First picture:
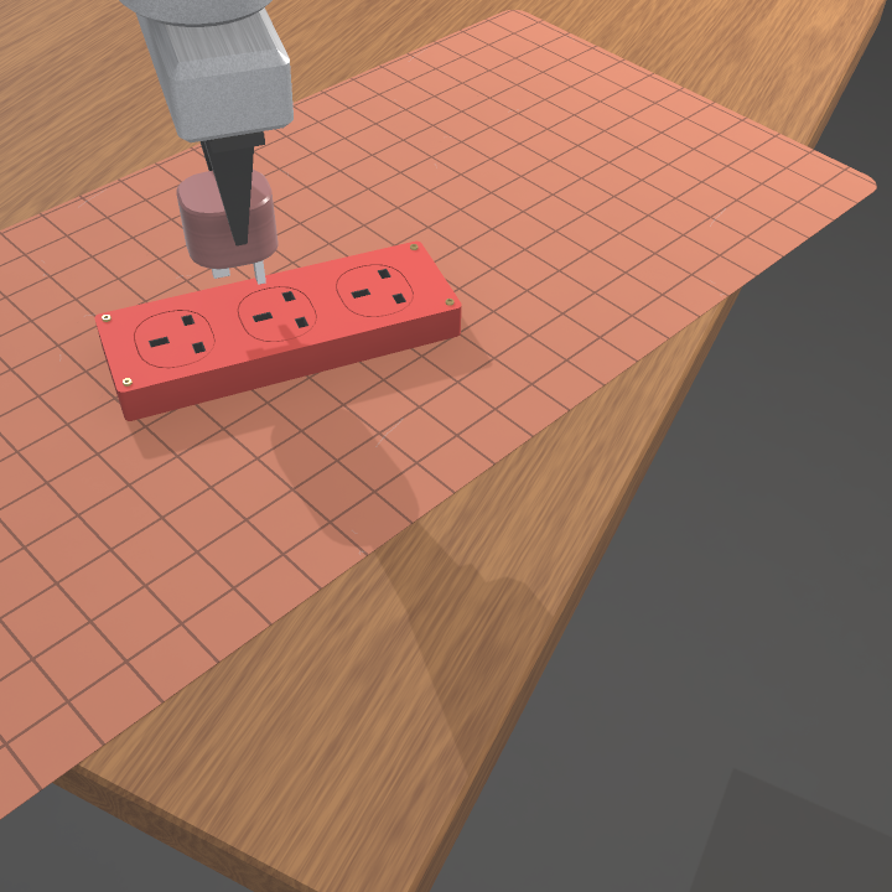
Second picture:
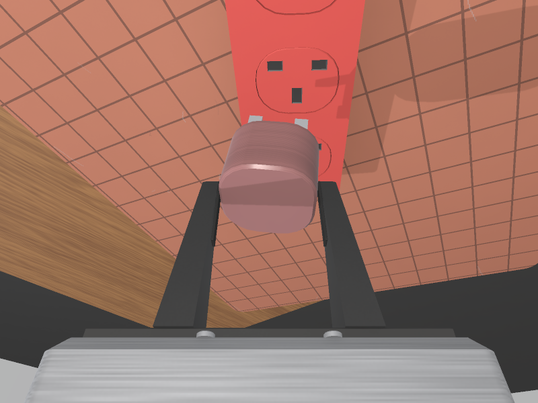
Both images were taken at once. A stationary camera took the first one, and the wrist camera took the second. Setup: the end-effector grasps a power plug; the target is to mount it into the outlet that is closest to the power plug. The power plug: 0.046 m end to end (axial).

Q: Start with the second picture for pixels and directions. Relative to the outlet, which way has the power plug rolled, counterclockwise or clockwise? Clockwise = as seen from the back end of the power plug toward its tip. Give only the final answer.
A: Clockwise

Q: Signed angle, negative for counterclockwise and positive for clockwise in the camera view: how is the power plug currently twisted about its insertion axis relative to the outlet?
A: 3°

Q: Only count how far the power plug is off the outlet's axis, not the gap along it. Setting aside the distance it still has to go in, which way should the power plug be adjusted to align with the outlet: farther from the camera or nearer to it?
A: Nearer

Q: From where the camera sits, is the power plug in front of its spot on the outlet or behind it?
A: behind

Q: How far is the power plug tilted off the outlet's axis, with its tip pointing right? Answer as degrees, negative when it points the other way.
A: 4

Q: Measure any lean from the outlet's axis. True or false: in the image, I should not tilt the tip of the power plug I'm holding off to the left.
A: False

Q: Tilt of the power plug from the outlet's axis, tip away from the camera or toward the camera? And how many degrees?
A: 0 deg

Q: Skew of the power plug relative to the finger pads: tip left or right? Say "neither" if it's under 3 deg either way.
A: Right
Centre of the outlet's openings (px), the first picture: (276, 313)
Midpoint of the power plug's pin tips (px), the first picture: (236, 272)
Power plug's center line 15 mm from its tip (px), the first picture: (232, 246)
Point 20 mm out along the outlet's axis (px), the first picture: (273, 282)
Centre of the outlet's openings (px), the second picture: (297, 83)
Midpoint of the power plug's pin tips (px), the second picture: (278, 135)
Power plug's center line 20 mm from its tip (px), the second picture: (274, 162)
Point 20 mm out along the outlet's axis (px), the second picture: (297, 105)
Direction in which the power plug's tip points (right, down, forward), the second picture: [0.12, -0.74, 0.66]
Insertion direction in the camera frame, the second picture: [0.05, -0.74, 0.67]
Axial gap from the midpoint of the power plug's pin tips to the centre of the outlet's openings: 23.4 mm
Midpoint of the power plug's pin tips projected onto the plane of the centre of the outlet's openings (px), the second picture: (279, 109)
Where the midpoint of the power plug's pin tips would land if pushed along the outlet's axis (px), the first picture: (241, 309)

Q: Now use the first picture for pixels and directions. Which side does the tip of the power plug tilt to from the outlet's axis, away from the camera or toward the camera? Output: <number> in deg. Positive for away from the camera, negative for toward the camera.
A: -4

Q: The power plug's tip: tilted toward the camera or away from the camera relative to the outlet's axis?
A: Toward
